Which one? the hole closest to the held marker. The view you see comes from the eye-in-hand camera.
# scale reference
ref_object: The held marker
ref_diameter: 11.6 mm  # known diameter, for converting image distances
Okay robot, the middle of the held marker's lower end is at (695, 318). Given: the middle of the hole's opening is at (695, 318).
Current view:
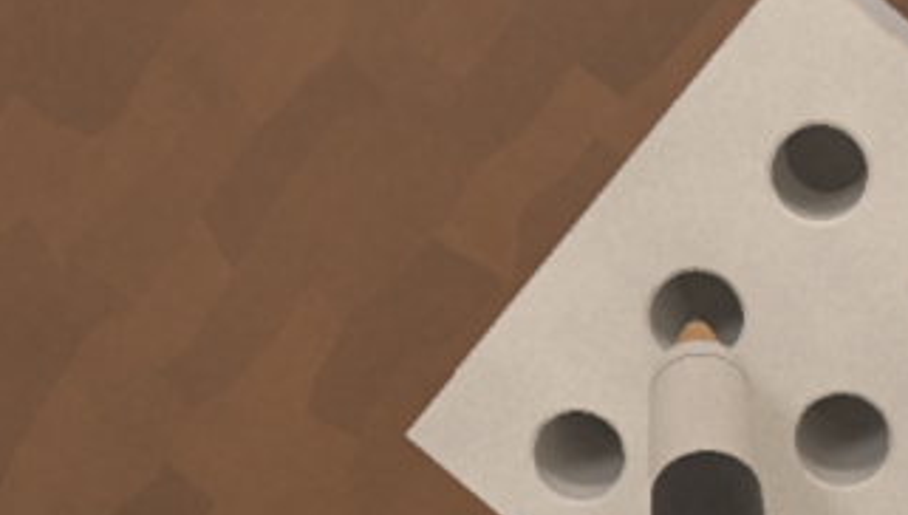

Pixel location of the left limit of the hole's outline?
(648, 317)

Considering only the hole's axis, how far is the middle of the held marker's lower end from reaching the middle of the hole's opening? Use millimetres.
Can't tell exactly when looking along the axis: probably 0 to 16 mm. A side view would settle it.

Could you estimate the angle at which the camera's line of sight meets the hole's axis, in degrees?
13°

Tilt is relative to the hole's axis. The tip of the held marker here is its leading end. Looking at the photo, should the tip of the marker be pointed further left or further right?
It should be pointed further right.

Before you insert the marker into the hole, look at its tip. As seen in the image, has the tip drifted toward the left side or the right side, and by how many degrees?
The left side, 8 degrees

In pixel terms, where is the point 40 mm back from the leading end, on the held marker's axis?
(705, 486)

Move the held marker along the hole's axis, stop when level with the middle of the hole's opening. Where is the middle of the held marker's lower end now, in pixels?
(695, 318)

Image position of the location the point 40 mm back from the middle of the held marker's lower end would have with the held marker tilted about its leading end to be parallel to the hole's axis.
(651, 392)

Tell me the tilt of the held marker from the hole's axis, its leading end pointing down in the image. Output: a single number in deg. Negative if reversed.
-15

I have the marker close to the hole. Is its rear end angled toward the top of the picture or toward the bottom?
Bottom
